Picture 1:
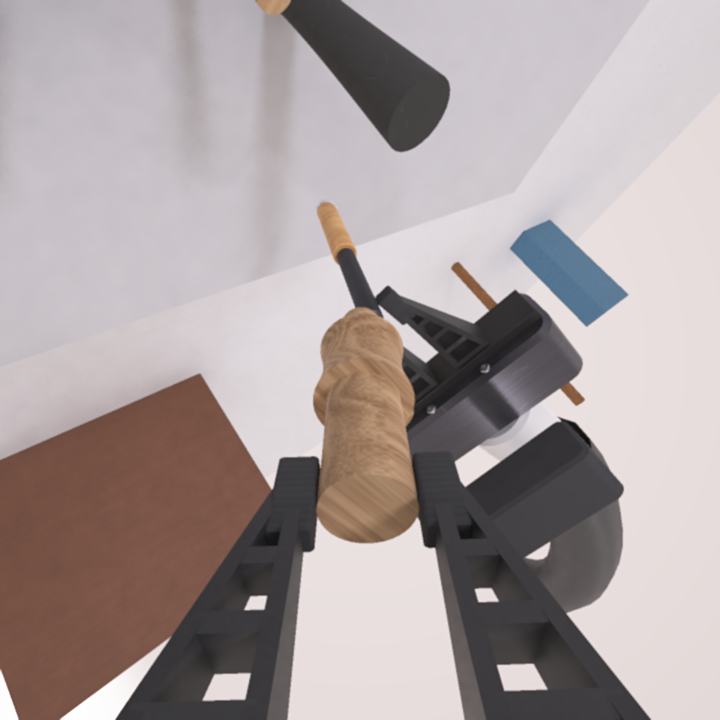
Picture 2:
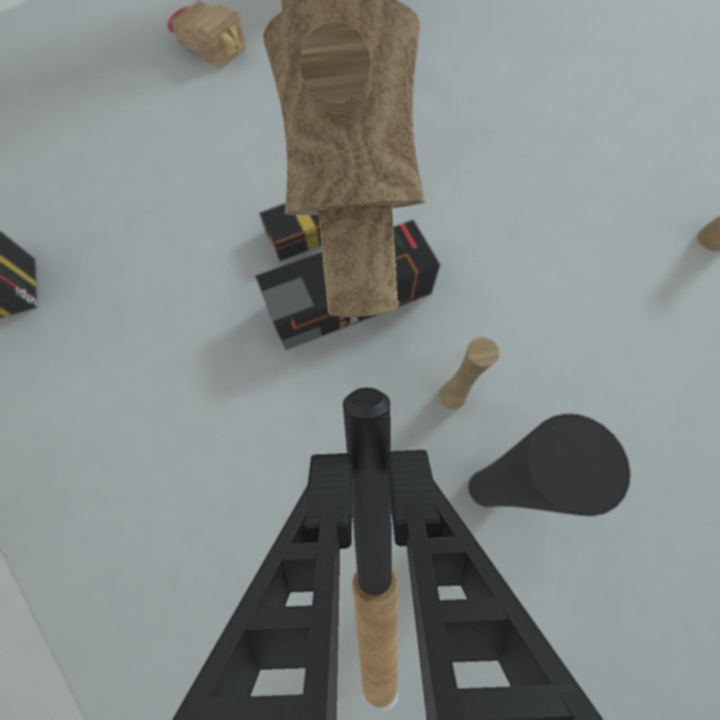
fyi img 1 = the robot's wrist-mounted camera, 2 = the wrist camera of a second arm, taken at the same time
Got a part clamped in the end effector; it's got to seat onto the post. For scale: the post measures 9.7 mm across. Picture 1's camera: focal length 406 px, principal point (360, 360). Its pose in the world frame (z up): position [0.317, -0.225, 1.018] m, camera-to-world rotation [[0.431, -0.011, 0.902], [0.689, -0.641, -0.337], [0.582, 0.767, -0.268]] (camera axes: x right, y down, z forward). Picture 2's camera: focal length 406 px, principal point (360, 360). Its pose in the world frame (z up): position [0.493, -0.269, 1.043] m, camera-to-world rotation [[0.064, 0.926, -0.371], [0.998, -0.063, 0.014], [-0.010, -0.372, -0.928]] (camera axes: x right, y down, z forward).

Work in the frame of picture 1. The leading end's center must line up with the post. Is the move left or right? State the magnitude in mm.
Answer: 4.8 mm right
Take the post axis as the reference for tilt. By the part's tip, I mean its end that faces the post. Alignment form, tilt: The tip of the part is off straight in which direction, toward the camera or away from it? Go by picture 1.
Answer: The tip is off straight by 12° away from the camera.
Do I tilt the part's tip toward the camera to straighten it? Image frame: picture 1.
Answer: Yes.
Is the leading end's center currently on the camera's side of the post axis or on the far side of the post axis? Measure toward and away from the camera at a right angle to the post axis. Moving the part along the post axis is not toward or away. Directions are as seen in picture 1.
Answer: Camera's side
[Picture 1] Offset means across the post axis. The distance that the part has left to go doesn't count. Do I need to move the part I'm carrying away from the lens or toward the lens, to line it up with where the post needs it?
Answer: I need to move it away from the lens.
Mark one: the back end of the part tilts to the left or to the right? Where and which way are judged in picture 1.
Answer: left
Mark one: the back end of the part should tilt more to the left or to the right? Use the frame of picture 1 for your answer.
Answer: right
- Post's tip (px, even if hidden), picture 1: (373, 322)
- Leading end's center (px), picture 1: (360, 325)
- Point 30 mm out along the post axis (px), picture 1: (392, 368)
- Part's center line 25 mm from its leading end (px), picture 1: (362, 359)
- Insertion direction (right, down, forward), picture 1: [-0.20, -0.62, 0.76]
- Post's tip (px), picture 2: (366, 396)
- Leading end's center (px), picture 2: (362, 310)
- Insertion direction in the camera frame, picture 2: [0.05, 0.85, 0.52]
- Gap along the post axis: 13.6 mm
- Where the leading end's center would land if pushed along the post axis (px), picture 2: (365, 365)
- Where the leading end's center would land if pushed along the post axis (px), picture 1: (353, 305)
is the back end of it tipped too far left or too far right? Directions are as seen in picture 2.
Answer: left
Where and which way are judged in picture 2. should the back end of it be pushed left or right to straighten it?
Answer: right
